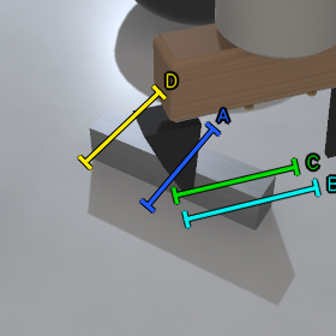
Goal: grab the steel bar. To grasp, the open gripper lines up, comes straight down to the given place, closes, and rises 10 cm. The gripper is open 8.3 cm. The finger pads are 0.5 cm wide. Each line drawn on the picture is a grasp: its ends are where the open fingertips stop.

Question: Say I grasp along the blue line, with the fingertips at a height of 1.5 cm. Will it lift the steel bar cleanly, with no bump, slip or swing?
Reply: Yes.
